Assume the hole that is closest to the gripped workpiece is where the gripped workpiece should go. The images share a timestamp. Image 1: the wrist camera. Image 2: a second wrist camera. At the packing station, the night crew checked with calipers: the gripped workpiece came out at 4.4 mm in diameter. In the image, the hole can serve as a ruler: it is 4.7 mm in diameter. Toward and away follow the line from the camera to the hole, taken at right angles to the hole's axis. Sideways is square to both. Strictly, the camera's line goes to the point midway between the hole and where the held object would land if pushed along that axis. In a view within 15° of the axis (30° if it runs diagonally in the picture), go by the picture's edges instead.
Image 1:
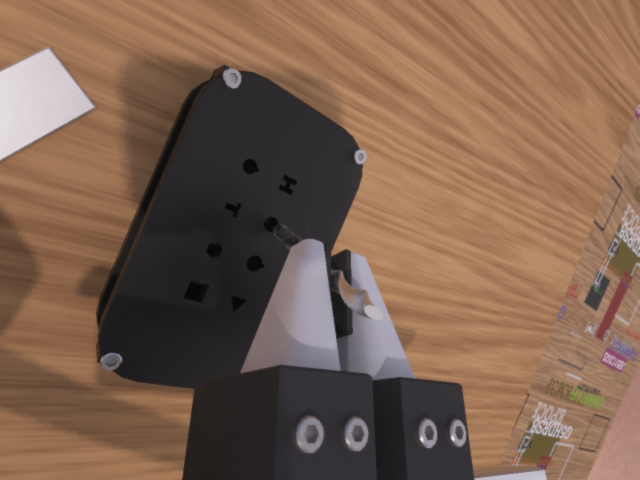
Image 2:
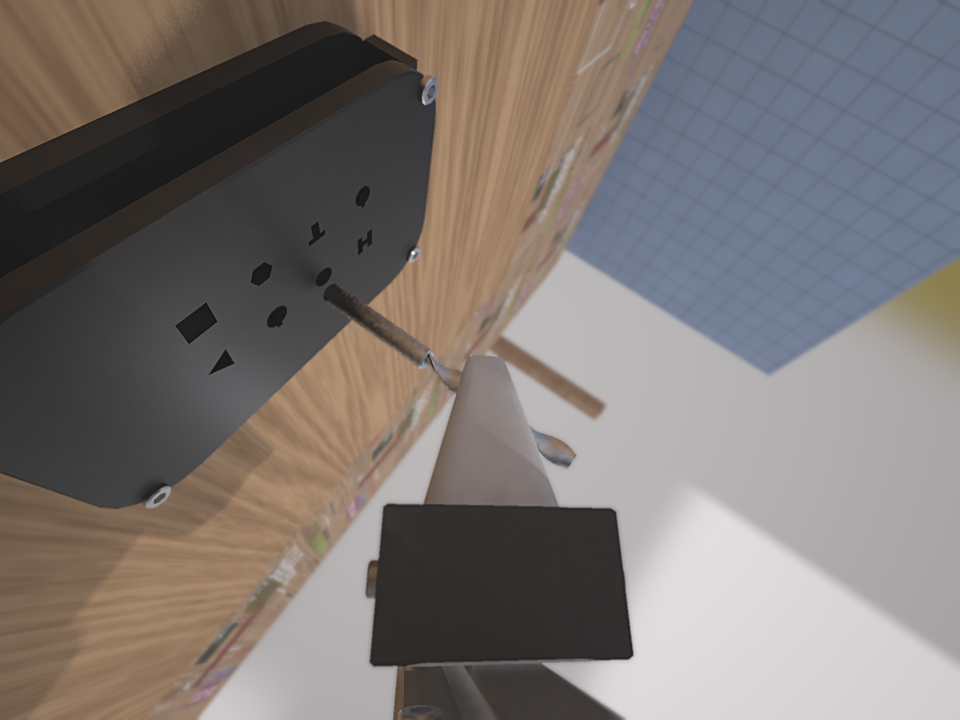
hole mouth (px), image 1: (271, 224)

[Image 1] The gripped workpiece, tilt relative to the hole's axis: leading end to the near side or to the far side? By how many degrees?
8° to the far side

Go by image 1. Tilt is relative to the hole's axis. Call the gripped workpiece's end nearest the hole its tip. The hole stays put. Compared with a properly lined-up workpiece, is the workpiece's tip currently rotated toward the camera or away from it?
The tip is rotated 8° away from the camera.
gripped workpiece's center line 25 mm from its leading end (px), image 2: (419, 355)
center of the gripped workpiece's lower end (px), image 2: (330, 291)

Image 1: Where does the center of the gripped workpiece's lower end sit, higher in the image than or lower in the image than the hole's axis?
lower

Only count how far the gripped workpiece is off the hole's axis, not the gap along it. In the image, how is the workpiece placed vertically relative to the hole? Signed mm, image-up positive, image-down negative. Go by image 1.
-0.6 mm
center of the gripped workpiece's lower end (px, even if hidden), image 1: (279, 230)
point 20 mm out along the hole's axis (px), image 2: (401, 329)

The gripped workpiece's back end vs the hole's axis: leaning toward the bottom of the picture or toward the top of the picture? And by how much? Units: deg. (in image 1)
5° down

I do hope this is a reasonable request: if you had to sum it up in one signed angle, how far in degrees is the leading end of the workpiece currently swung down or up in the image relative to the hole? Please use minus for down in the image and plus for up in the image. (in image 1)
+5°
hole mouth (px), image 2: (324, 277)
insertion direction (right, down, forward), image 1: [-0.51, -0.22, 0.83]
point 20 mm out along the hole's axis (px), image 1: (301, 238)
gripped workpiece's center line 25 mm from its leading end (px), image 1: (306, 254)
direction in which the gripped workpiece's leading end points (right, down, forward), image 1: [-0.37, -0.25, 0.89]
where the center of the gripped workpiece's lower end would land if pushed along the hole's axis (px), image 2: (322, 286)

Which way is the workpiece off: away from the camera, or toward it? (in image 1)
away

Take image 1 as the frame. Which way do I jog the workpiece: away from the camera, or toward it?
toward
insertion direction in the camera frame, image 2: [-0.82, -0.55, 0.12]
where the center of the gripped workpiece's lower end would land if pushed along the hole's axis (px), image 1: (277, 229)
